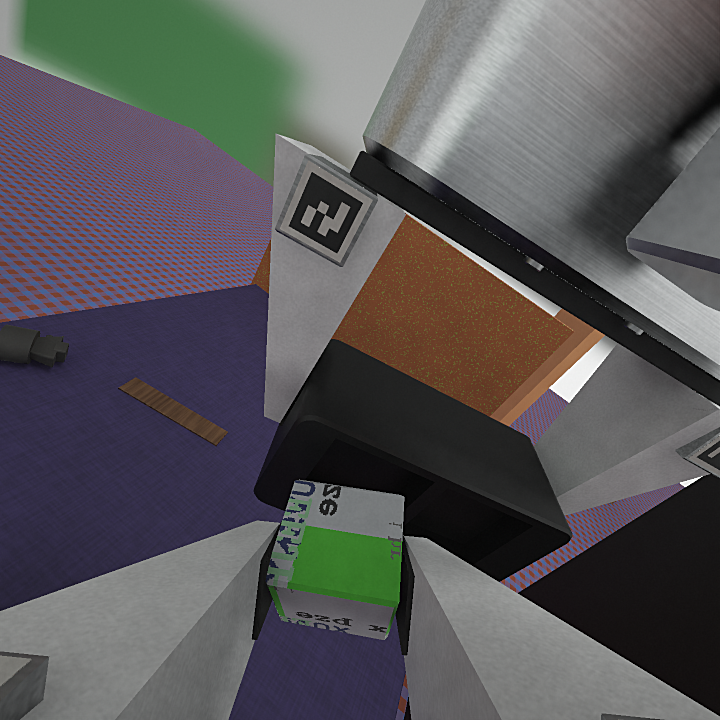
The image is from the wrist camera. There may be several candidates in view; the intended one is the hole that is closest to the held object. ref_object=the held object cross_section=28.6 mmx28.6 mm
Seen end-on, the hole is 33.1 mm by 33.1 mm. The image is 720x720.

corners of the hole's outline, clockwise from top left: (335, 438), (435, 482), (378, 533), (290, 499)
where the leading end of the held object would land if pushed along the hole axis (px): (351, 485)

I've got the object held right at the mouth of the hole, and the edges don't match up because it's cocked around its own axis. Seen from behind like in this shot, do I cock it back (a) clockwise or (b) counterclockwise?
a

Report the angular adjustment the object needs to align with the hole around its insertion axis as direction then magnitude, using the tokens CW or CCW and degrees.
CW 26
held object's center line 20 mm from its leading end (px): (335, 591)

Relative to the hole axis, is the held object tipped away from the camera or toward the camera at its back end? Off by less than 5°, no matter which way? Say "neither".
away
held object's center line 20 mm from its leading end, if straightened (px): (340, 588)
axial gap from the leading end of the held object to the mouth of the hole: 8.9 mm

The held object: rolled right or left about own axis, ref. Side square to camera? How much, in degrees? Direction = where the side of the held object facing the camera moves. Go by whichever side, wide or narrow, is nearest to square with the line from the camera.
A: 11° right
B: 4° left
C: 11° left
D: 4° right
B

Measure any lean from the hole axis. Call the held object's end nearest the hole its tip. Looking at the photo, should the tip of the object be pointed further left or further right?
It should be pointed further left.

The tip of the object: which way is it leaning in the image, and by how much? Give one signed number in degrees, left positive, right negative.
-3°

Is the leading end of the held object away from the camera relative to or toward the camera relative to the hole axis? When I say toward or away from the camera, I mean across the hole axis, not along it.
toward

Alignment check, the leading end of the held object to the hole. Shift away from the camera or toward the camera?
away
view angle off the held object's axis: 64°
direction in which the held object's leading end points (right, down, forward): [0.14, -0.63, 0.76]
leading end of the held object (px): (348, 512)
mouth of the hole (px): (359, 491)
